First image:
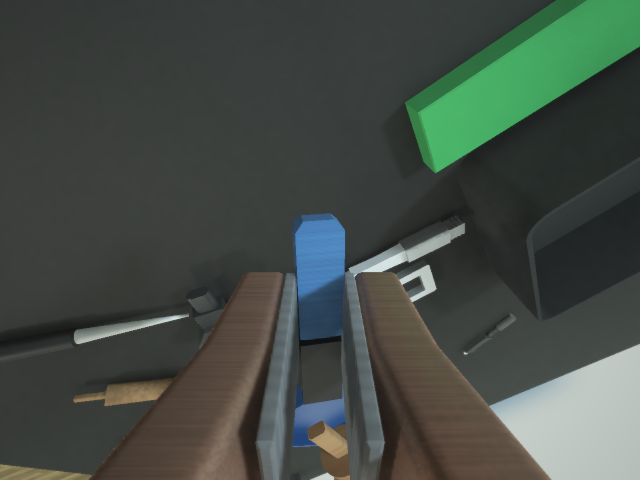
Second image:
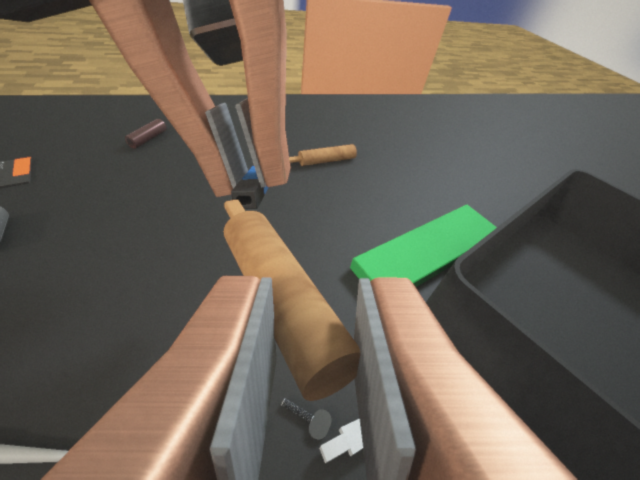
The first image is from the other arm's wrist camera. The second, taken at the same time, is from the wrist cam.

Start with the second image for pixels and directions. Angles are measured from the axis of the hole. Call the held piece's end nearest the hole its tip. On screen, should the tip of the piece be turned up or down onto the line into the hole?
down
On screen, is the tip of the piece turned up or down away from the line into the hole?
up
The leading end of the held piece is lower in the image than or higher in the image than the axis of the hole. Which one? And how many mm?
higher, 2.2 mm
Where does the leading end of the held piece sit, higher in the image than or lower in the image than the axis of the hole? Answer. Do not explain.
higher
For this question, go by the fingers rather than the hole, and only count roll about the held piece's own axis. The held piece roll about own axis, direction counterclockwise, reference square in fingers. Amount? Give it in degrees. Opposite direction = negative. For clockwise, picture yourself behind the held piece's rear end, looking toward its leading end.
-3
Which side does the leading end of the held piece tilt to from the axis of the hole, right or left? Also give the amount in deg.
left, 28 deg
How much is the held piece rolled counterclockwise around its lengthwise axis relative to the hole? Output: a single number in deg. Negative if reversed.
-2
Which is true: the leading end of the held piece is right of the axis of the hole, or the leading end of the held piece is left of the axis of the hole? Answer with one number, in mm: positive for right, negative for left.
-1.7
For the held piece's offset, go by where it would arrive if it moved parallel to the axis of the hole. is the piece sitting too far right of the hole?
no
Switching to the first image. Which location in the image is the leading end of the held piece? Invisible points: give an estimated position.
(316, 430)
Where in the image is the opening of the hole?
(320, 390)
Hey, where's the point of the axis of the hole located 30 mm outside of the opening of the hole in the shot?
(322, 469)
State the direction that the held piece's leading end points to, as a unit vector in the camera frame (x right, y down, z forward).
[-0.44, -0.69, -0.57]
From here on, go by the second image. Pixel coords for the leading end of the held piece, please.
(231, 204)
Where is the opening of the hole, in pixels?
(244, 200)
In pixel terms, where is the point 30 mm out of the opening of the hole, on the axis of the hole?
(221, 234)
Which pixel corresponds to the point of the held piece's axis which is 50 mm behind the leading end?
(292, 305)
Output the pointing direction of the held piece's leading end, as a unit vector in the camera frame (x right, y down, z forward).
[-0.48, -0.54, 0.69]
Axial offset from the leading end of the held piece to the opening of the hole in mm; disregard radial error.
10.5 mm
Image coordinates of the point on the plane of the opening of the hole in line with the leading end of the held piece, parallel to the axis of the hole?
(238, 194)
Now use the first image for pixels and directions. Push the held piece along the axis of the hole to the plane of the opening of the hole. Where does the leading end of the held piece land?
(315, 399)
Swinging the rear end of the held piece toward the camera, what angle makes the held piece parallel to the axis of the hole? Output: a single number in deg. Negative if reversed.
+17
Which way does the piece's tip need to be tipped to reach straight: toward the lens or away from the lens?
Away from the lens, by 17°.
